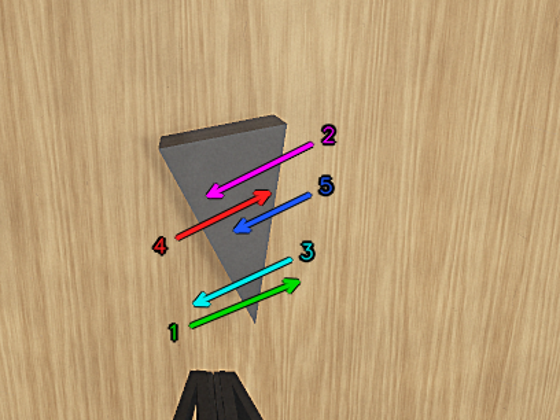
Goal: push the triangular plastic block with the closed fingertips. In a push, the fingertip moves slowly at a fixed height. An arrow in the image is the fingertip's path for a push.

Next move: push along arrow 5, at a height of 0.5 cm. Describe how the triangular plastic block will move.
It slides, and turns clockwise by about 30° (seen from above).
